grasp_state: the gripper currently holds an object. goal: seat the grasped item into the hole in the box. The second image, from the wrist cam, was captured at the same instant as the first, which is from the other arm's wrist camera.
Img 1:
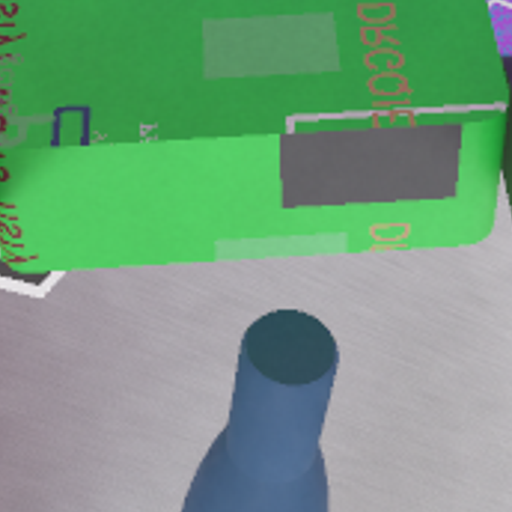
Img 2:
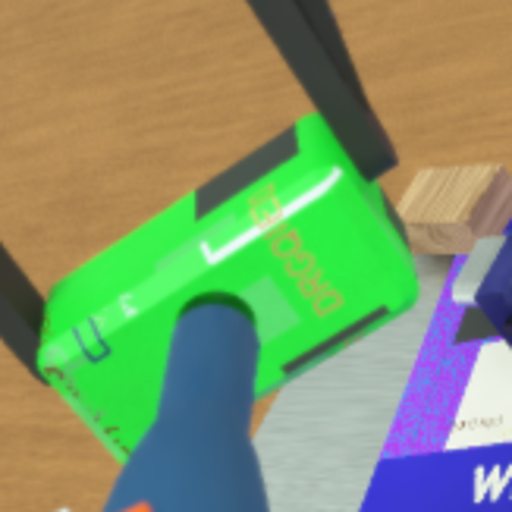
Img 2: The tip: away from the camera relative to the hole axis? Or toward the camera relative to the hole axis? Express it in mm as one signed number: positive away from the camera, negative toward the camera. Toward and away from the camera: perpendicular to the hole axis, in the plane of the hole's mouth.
-8

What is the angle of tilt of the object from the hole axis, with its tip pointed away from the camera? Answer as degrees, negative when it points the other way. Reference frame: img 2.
-5

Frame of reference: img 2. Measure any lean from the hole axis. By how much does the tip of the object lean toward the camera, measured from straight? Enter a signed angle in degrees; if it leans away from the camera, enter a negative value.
5°

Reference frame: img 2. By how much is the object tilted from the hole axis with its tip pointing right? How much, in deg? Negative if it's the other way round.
+6
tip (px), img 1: (290, 346)
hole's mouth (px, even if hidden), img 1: (241, 197)
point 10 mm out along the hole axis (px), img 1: (245, 257)
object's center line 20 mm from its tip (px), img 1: (271, 444)
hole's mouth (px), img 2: (216, 328)
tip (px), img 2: (216, 339)
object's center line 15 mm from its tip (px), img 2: (204, 414)
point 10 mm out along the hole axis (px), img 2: (217, 367)
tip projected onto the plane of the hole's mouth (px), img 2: (214, 272)
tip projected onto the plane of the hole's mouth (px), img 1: (288, 245)

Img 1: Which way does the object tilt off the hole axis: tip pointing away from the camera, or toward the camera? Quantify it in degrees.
1 deg toward
